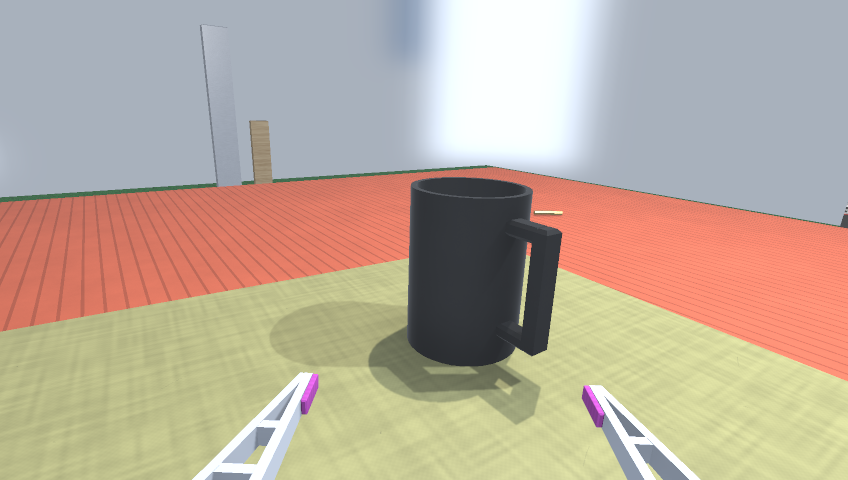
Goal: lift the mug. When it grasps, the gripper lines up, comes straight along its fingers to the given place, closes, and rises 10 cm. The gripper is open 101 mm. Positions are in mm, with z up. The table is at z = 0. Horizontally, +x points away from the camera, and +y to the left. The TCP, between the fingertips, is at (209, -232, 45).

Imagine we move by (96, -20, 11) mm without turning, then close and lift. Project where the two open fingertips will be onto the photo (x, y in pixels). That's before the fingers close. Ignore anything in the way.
(389, 267) and (561, 274)

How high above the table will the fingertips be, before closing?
55 mm

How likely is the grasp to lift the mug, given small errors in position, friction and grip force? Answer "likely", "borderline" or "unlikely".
likely
